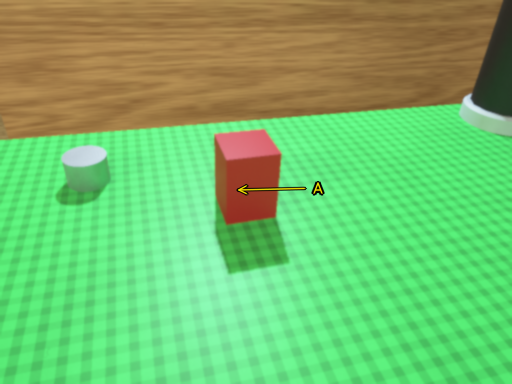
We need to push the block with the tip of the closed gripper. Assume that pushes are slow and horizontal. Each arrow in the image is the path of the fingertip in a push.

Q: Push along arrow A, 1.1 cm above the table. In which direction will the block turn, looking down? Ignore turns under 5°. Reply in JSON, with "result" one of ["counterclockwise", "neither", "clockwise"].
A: {"result": "counterclockwise"}
